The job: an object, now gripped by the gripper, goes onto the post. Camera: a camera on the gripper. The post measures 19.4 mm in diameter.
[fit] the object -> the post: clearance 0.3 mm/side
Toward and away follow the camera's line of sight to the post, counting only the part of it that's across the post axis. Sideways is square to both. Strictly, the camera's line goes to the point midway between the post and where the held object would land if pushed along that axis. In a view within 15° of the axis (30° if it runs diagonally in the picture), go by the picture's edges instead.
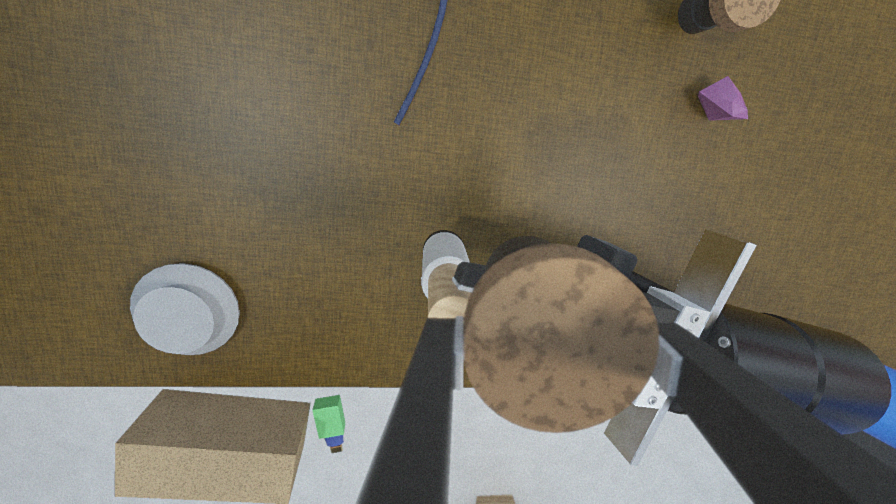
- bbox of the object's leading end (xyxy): [484, 235, 567, 314]
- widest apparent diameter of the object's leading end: 84 px
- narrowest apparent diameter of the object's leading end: 78 px
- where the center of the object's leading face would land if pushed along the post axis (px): (520, 269)
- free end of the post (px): (453, 320)
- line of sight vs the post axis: 25°
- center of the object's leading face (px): (525, 276)
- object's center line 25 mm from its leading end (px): (538, 303)
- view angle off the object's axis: 20°

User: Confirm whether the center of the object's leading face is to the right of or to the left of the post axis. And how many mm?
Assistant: right, 29.7 mm

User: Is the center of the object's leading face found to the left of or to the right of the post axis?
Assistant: right

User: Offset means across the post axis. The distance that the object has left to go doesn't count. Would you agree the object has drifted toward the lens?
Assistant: Yes

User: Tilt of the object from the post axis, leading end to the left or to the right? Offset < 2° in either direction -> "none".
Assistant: right

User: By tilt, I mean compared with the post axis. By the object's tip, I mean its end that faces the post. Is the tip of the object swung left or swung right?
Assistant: It's swung right.
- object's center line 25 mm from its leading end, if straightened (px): (546, 303)
